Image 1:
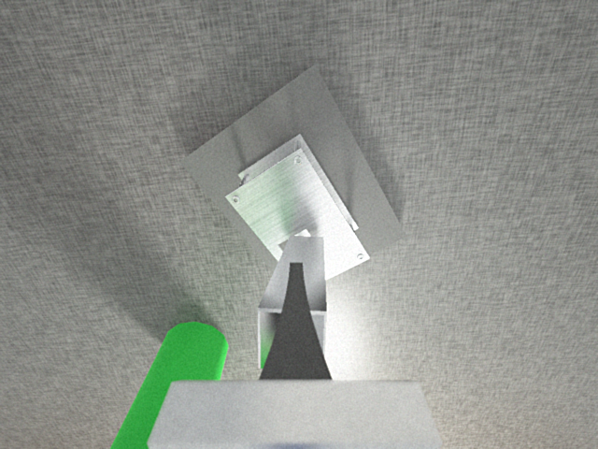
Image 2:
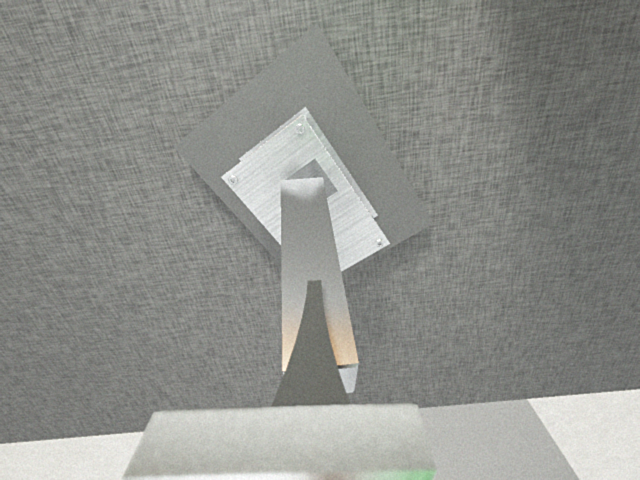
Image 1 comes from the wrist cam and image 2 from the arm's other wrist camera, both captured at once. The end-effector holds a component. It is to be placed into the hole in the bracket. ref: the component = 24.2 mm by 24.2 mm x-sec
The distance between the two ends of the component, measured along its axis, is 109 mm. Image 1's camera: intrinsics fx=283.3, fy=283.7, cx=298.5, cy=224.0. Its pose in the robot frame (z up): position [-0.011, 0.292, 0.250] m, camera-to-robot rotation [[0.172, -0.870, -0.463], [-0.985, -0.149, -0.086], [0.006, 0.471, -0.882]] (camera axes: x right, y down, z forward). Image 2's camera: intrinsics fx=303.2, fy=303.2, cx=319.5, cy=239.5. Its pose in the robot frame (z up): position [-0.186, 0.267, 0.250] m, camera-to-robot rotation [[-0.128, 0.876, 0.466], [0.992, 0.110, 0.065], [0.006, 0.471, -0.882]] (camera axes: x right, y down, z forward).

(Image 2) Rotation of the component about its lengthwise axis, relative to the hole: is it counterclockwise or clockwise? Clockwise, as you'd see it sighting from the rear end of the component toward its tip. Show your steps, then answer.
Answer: Across its tip, its midline runs from x=284, y=196 to x=321, y=193
Matched to the hole, that would run from x=288, y=204 to x=318, y=185
So it's rolled about 33° clockwise
Answer: clockwise

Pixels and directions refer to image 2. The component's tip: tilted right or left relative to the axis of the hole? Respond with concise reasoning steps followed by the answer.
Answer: Tip at x=302, y=195
50 mm back along its center line: x=309, y=256
If it were straight, that would be at x=298, y=232
The difference has a component of 13.4 px right
At about 2.14 px/mm, that's 13.4 / 2.14 = 6.3 mm
Its rear end leans asin(6.3 / 50) = 7° that way, so its tip points left
Answer: left

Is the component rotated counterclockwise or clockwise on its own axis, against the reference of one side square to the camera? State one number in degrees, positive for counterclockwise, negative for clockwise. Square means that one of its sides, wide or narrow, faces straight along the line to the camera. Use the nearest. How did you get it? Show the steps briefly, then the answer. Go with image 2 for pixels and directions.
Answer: Across its tip, its midline runs from x=284, y=196 to x=321, y=193
Square to the camera, that would run from x=284, y=197 to x=321, y=193
So it's rolled about 1° clockwise
Answer: -1

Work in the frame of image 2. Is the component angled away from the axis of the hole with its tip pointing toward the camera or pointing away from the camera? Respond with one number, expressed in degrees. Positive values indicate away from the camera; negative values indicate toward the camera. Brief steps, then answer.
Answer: Tip at x=302, y=195
50 mm back along its center line: x=309, y=256
If it were straight, that would be at x=298, y=232
The difference has a component of 25.1 px away from the camera
At about 1.87 px/mm, that's 25.1 / 1.87 = 13.4 mm
Its rear end leans asin(13.4 / 50) = 16° that way, so its tip points toward the camera
Answer: -16

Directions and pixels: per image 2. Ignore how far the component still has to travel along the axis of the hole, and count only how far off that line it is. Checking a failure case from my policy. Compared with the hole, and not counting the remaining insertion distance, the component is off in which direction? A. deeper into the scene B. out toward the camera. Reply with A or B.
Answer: A

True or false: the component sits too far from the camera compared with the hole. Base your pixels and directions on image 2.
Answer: True
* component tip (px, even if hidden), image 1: x=306, y=251
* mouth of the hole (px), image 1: x=300, y=249
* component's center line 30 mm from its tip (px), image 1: x=304, y=265
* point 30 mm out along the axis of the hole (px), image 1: x=300, y=274
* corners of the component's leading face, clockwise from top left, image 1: x=291, y=236, x=322, y=237, x=321, y=267, x=291, y=265
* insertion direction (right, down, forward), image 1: [-0.01, -0.47, 0.88]
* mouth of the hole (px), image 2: x=310, y=187
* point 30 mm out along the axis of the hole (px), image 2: x=308, y=204
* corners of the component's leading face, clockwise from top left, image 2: x=282, y=180, x=321, y=177, x=321, y=208, x=286, y=211
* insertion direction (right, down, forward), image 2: [-0.01, -0.47, 0.88]
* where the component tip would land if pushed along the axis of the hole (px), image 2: x=303, y=191
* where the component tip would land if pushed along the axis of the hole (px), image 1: x=306, y=246

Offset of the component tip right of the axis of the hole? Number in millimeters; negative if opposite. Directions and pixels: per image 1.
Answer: 4.4

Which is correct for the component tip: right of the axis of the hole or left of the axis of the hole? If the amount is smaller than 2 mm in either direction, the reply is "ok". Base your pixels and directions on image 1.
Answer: right

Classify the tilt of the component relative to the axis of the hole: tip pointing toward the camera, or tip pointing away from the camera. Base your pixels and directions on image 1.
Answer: away

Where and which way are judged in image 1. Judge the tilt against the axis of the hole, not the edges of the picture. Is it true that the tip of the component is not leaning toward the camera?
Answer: Yes
